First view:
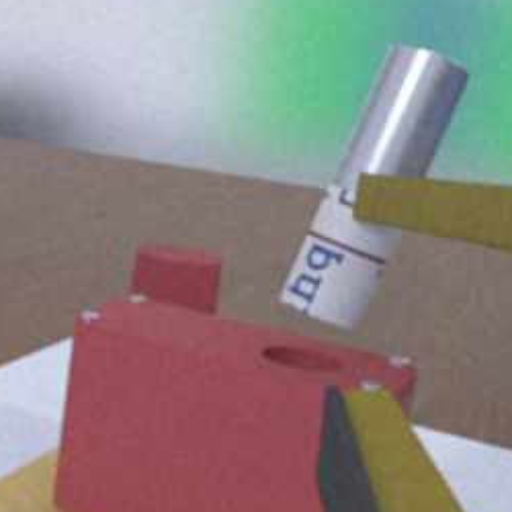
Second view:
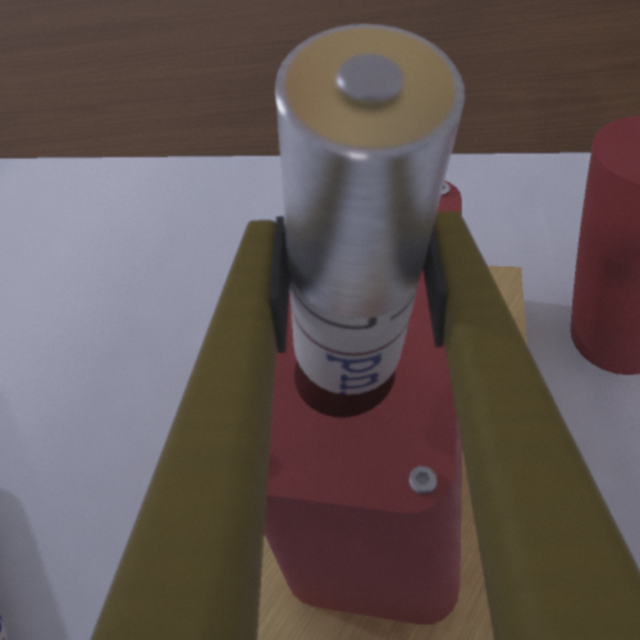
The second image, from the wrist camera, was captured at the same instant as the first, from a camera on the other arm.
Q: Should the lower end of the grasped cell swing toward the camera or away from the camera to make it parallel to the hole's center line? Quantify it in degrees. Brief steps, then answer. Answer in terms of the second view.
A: If it were straight, the grasped cell would be seen about 37° from end-on
It's seen about 23° from end-on
Its upper end leans 37 - 23 = 14° toward the camera, so its lower end points away from the camera
Answer: toward, 14°

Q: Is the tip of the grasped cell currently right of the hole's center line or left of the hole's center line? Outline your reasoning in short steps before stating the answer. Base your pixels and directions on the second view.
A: Lower end at [347, 340], hole at [344, 369]
Gap along the axis ≈ 11.8 mm
Pushed straight in, it lands at [354, 375]
Its miss has a component of 8.3 px right
Scale that way ≈ 4.83 px/mm
Offset = 8.3 / 4.83 = 1.7 mm
Answer: right

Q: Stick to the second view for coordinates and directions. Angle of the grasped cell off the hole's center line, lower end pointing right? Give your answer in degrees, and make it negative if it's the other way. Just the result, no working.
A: -6
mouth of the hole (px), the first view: [302, 358]
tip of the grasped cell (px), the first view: [317, 315]
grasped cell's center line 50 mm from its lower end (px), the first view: [397, 134]
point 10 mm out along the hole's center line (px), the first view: [308, 322]
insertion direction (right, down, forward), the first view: [-0.11, 0.97, 0.23]
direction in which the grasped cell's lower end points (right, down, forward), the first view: [-0.37, 0.92, 0.16]
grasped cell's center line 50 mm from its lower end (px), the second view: [360, 189]
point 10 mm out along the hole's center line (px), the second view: [338, 339]
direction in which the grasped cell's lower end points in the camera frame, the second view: [-0.01, 0.64, 0.77]
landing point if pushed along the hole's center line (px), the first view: [309, 358]
